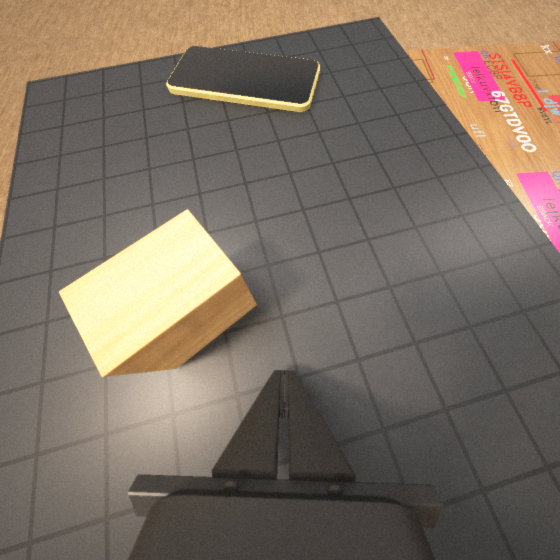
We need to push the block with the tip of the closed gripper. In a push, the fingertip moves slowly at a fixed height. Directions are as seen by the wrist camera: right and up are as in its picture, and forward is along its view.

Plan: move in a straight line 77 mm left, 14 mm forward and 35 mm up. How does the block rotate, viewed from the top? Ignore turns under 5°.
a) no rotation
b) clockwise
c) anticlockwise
b

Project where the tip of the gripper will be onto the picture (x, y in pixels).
(170, 314)

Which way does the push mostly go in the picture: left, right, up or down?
left
